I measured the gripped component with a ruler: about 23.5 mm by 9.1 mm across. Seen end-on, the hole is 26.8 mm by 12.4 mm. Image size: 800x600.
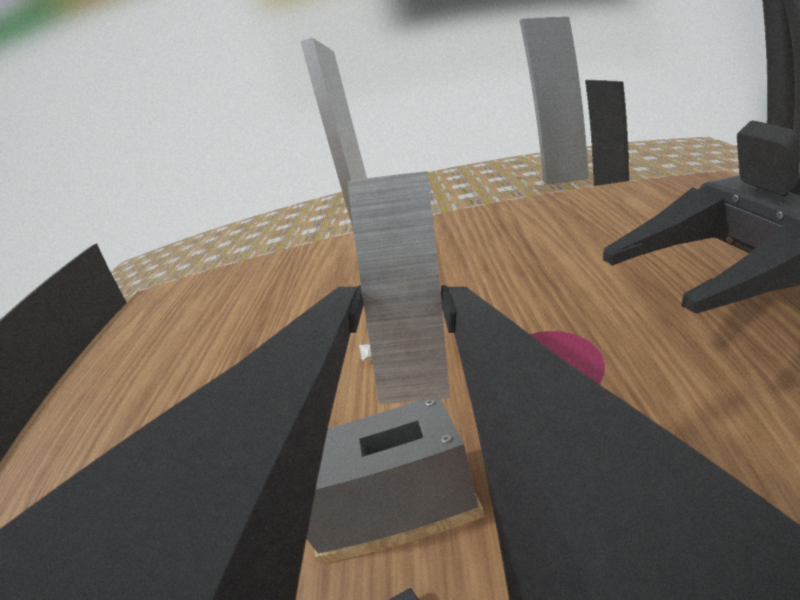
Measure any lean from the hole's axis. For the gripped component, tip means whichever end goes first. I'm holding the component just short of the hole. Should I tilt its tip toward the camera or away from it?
Away from the camera.
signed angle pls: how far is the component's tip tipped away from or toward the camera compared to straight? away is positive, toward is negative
-6.2°
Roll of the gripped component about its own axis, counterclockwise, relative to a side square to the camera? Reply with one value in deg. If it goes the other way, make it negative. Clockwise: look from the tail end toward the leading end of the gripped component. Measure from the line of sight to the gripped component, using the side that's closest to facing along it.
-2.8
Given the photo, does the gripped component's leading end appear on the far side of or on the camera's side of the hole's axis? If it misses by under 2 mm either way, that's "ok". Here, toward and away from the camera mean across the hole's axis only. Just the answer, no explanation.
camera's side
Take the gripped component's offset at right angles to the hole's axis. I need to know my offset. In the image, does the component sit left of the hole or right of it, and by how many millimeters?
Right of it, 14 mm
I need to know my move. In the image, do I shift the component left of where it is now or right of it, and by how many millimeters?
Left of it, 14 mm
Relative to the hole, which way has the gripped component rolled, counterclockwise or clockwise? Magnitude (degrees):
10.8° clockwise
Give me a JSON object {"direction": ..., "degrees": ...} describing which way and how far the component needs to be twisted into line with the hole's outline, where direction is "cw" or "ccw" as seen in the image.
{"direction": "ccw", "degrees": 10.8}
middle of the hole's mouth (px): (390, 438)
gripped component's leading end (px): (414, 395)
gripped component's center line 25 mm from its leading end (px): (405, 325)
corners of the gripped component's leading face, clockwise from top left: (380, 392), (447, 385), (449, 397), (379, 404)
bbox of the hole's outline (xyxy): [359, 420, 424, 457]
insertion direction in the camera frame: [0.25, 0.90, 0.35]
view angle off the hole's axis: 50.3°
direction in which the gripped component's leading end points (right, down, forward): [0.12, 0.97, 0.23]
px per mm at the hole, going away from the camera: 1.5
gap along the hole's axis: 30 mm
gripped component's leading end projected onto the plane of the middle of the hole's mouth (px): (432, 455)
